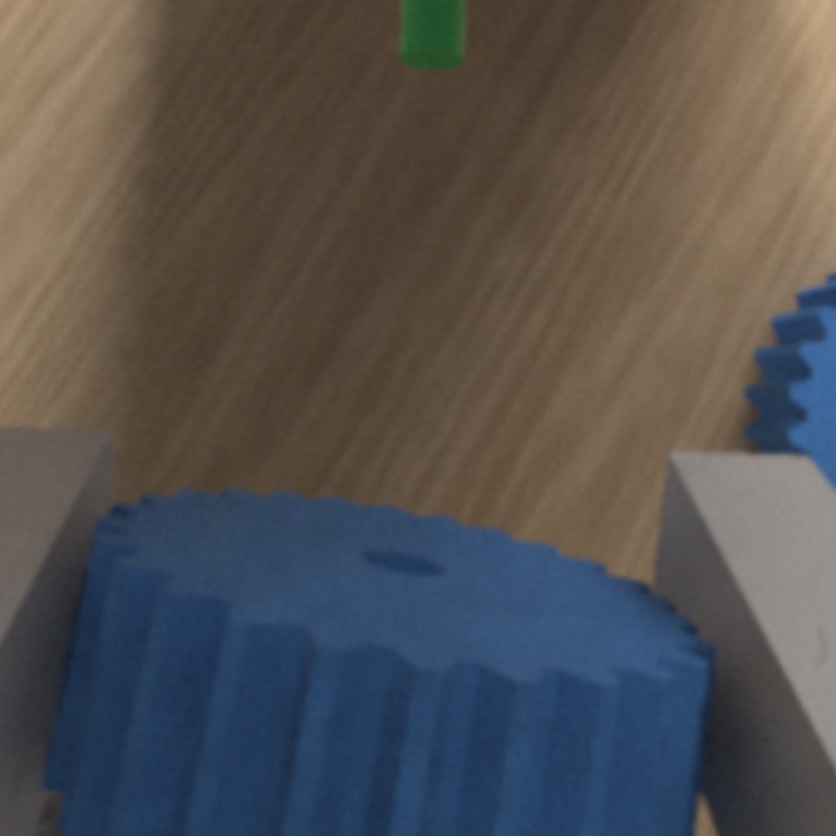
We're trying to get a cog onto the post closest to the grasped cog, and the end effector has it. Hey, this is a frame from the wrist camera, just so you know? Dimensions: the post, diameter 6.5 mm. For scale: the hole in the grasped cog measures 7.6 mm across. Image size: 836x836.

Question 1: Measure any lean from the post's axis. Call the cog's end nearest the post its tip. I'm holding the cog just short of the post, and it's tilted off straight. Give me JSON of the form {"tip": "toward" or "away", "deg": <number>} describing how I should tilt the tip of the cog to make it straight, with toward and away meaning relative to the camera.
{"tip": "away", "deg": 4}

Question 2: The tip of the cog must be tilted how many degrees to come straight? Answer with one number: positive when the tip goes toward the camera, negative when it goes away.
-4°

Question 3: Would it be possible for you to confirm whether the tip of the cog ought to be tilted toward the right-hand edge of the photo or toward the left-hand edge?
It ought to be tilted toward the left-hand edge.

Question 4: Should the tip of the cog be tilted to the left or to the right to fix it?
The tip should be tilted to the left.
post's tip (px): (431, 59)
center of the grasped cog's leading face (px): (403, 562)
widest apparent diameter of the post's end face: 64 px
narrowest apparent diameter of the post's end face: 21 px
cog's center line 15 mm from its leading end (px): (371, 746)
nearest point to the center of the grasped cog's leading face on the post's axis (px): (414, 562)
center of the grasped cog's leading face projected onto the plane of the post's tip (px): (421, 58)
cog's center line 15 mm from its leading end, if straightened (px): (396, 754)
